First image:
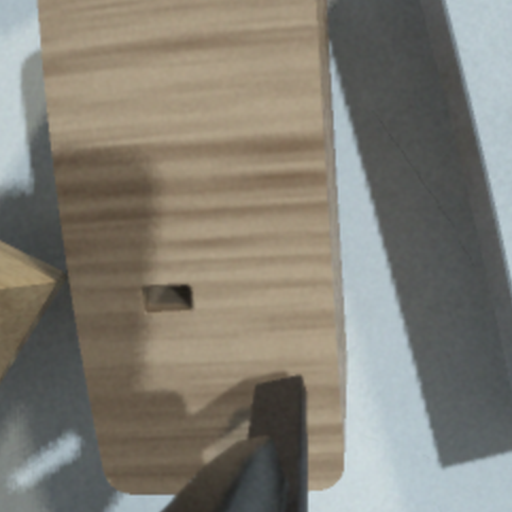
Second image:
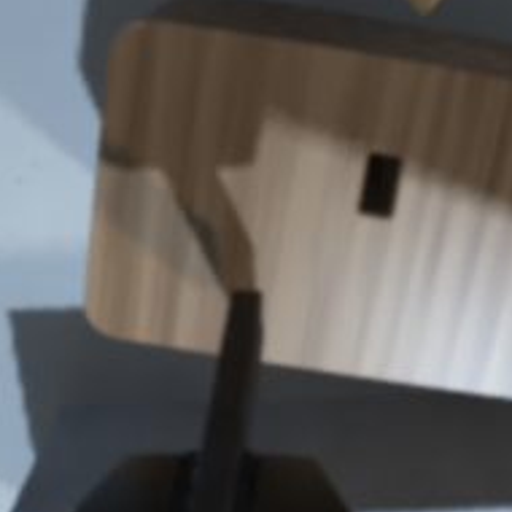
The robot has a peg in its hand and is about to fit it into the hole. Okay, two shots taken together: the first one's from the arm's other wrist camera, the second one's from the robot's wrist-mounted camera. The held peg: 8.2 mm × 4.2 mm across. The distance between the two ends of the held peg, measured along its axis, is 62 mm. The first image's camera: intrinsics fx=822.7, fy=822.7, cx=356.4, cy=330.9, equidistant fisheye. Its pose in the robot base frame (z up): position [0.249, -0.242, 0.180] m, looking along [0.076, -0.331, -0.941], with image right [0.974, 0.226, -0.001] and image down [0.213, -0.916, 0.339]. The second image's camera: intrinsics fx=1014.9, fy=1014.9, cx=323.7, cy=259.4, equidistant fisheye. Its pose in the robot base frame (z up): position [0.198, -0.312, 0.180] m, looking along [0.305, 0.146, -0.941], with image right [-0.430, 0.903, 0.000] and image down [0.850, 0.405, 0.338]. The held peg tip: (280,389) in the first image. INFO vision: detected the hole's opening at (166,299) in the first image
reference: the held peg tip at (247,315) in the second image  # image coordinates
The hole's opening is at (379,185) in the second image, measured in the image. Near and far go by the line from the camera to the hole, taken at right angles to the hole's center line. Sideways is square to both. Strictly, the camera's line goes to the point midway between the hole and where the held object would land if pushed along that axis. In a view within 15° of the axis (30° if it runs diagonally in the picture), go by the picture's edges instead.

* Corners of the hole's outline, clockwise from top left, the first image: (141,288), (189,285), (192,310), (144,313)
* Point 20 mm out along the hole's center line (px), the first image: (137,341)
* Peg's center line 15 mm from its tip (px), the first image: (278,429)
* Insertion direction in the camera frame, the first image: [0.00, -0.34, 0.94]
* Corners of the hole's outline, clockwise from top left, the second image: (368,151), (402,157), (390,217), (357,212)
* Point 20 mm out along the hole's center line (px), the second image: (389,232)
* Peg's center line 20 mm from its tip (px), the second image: (235,393)
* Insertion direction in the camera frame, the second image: [0.00, -0.34, 0.94]
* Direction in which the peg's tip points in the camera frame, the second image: [0.01, -0.39, 0.92]
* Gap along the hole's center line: 6.3 mm
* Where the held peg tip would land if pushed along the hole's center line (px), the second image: (250,298)
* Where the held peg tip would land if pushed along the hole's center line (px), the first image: (284,374)
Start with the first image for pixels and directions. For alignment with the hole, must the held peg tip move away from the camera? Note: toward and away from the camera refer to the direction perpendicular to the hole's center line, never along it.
No
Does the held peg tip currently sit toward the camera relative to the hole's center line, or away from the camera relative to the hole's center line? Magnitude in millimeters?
Away, 4.1 mm
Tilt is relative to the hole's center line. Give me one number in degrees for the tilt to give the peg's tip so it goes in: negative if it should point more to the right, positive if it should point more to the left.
-3°
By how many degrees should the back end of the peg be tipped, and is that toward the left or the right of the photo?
3°, toward the left.
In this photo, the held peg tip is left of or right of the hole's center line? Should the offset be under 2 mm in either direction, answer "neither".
Right
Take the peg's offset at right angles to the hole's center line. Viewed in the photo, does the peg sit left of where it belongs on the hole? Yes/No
No
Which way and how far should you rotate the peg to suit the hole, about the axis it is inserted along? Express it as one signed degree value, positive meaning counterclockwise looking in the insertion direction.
-10°
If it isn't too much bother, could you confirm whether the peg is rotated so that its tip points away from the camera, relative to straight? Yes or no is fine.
Yes
